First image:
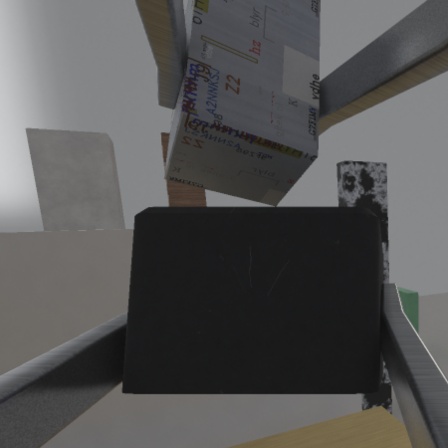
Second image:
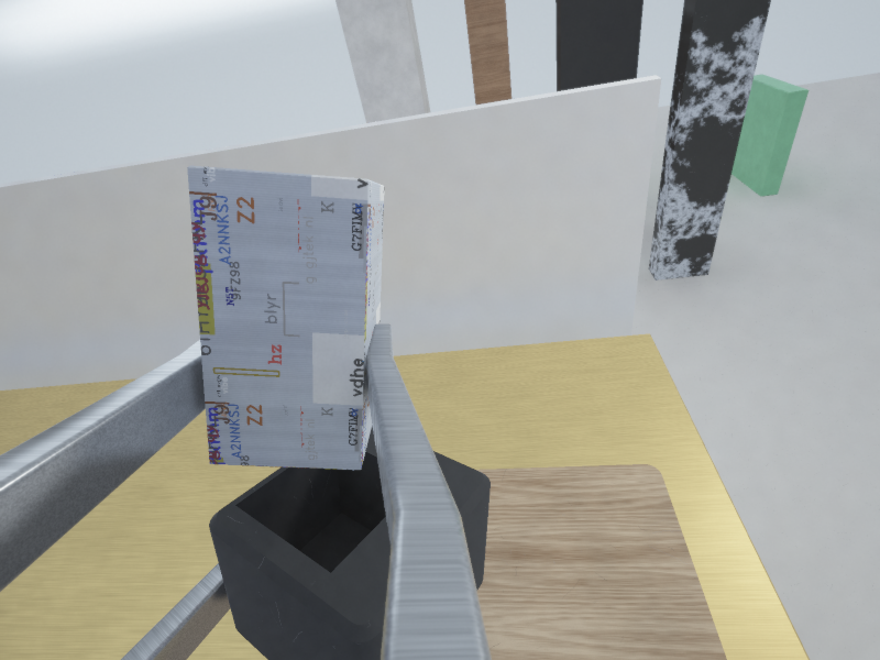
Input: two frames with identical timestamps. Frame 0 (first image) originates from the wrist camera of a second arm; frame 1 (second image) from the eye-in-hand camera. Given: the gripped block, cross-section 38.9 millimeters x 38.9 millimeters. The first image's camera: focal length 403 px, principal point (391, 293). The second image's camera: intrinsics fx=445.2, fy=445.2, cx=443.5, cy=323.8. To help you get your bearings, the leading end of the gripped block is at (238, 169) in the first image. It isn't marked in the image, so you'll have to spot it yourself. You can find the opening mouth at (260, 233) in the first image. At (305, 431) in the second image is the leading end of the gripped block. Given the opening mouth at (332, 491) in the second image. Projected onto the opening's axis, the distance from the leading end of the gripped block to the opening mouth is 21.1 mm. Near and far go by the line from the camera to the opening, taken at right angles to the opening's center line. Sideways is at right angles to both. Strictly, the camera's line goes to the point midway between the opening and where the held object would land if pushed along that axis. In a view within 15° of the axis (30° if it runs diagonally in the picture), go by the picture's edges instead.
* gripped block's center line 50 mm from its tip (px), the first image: (247, 46)
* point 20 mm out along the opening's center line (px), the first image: (262, 174)
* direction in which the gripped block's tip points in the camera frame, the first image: [0.03, 0.96, -0.26]
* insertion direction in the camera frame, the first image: [0.00, 0.99, -0.11]
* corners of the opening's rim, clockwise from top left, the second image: (235, 505), (333, 435), (422, 479), (330, 572)
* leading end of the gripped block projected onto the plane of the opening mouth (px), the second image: (312, 485)
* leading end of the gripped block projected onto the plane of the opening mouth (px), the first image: (235, 231)
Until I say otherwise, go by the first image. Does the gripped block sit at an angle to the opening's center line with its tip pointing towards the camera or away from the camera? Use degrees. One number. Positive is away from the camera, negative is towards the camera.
-9
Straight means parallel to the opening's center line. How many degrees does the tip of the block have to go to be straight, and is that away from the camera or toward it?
9°, away from the camera
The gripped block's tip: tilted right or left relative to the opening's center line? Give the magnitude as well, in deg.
left, 1°
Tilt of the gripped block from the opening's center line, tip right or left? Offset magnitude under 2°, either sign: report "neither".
neither
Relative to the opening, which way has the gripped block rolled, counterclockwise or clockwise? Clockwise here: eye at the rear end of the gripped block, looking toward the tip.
counterclockwise
